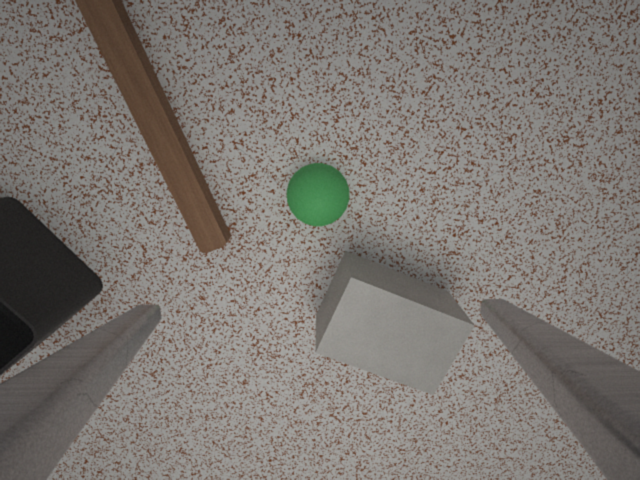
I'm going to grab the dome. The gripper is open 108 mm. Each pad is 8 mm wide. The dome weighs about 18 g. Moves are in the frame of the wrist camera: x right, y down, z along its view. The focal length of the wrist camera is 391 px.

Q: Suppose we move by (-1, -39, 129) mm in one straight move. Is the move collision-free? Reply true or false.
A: true
